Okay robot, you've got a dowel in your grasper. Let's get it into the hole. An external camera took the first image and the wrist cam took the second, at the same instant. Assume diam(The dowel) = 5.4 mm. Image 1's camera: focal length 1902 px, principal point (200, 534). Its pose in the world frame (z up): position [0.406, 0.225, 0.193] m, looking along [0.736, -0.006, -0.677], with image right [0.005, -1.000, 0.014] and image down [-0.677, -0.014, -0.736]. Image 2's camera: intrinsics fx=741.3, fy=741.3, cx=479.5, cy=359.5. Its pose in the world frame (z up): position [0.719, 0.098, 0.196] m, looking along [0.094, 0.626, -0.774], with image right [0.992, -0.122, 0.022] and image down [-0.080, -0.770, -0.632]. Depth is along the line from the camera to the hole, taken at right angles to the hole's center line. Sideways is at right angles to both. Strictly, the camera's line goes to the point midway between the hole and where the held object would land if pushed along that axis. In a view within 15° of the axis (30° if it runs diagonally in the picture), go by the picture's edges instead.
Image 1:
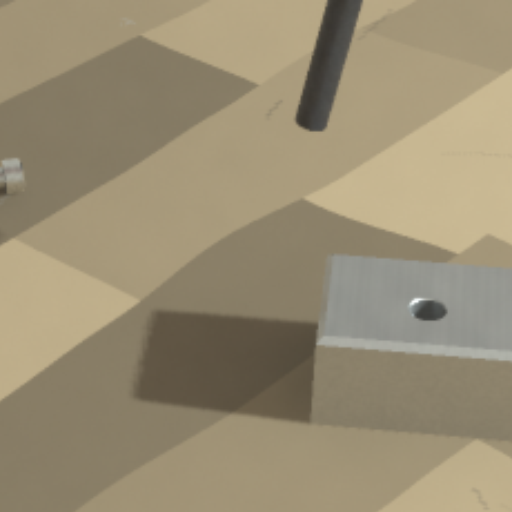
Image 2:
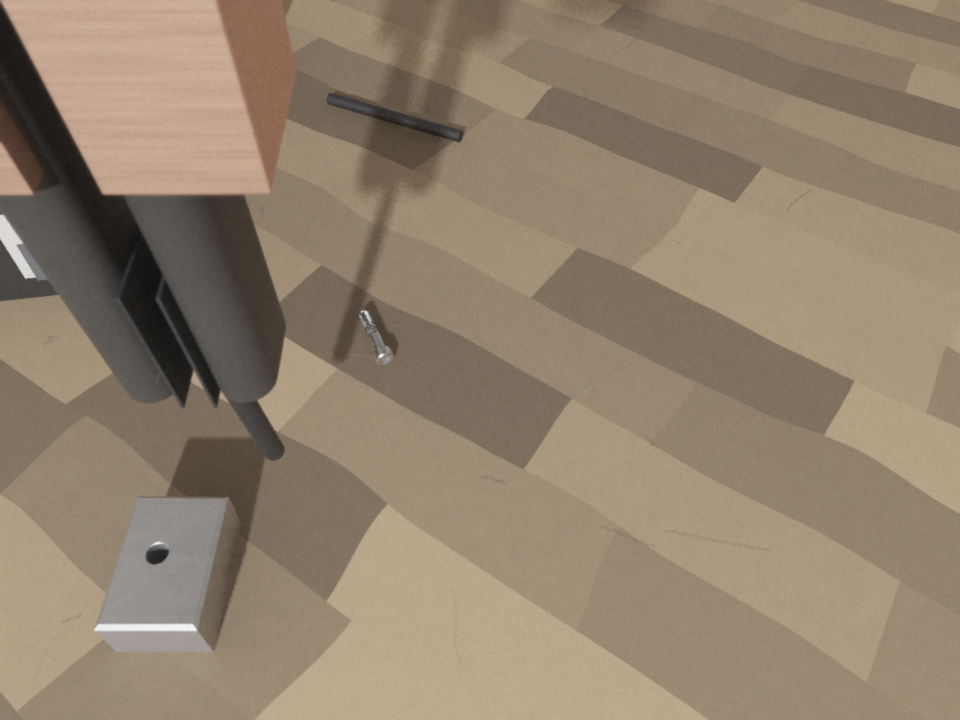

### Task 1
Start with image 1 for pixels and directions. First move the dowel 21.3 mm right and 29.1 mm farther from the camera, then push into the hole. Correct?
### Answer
No. That move goes the wrong way. Tilt the dowel's rear end 11° left, pivoting on its lower end. Shift the dowel 21.3 mm right and 29.1 mm closer to the camera. Then slide it straight in.
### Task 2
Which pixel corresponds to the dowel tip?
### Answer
(310, 122)
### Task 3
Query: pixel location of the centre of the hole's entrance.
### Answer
(427, 309)
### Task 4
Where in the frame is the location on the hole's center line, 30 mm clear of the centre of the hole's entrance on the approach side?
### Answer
(447, 142)
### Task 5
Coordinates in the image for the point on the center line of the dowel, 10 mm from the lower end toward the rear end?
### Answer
(325, 69)
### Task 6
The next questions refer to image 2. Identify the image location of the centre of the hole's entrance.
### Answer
(157, 553)
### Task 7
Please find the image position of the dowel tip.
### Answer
(274, 450)
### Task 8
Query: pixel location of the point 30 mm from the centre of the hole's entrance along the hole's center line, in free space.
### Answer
(114, 495)
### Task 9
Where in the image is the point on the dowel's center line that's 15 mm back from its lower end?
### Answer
(259, 428)
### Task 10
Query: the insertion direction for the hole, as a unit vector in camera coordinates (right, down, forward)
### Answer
[-0.02, 0.63, 0.77]
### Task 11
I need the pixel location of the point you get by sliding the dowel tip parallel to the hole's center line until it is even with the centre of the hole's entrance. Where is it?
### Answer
(284, 480)
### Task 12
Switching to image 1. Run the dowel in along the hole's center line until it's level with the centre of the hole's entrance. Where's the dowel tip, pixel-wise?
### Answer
(306, 199)
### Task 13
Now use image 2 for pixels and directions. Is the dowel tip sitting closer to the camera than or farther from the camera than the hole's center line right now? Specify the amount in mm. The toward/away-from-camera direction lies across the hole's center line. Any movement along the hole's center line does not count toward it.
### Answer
1.5 mm farther
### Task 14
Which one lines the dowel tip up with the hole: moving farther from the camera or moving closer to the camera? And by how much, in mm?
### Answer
1.5 mm closer
